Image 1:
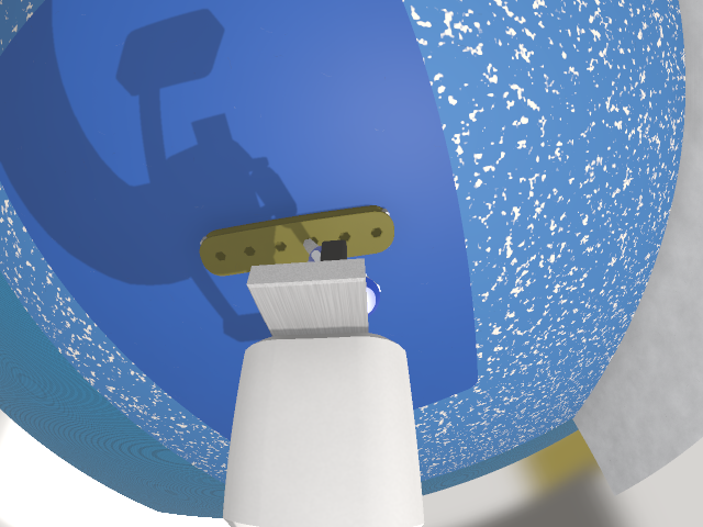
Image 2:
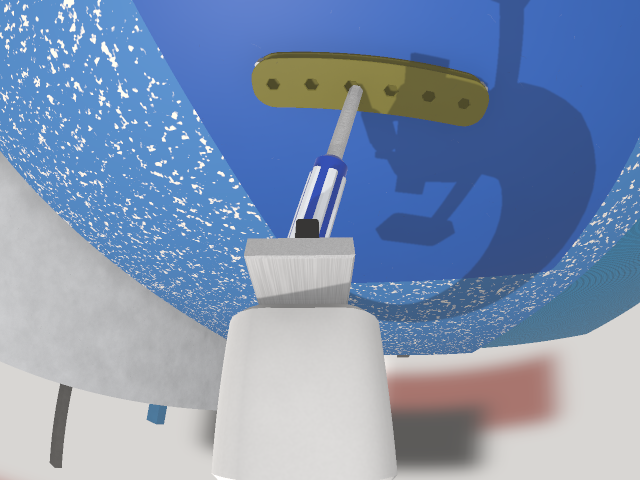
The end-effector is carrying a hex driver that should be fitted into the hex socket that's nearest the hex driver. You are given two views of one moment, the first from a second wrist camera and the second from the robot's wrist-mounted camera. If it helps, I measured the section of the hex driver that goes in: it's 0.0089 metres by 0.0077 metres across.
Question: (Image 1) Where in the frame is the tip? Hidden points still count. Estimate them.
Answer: [308, 243]

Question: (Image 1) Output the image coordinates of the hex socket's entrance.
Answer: [312, 242]

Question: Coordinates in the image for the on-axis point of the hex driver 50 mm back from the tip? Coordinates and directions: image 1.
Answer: [319, 256]

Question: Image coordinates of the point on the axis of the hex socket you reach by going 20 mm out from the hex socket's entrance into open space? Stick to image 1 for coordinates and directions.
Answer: [313, 254]

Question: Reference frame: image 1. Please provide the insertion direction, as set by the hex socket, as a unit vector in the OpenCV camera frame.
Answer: [-0.13, -0.53, 0.84]

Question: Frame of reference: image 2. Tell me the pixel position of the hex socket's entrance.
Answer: [351, 87]

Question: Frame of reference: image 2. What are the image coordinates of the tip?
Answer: [356, 89]

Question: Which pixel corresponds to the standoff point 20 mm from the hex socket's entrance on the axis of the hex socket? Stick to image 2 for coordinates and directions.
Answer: [350, 100]

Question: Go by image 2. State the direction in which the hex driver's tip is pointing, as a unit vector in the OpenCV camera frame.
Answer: [0.28, -0.93, 0.24]

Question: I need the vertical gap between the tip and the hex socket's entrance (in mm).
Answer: 2.4 mm

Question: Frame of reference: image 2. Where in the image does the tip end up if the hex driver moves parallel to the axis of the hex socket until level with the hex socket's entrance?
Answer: [356, 87]

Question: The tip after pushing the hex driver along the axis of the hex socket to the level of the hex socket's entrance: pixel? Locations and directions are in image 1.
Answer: [308, 242]

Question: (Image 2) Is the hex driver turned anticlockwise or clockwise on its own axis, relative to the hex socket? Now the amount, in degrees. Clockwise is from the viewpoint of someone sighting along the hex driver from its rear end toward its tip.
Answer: 0 degrees

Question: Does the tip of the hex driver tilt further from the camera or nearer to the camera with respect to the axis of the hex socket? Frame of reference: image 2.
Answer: nearer

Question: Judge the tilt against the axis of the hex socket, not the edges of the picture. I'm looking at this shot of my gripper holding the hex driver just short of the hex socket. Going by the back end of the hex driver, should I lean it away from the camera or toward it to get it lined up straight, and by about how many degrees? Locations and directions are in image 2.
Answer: Toward the camera, 17°

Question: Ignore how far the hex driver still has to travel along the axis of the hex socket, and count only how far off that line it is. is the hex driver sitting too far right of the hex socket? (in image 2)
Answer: yes

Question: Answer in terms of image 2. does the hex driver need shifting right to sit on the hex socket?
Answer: no
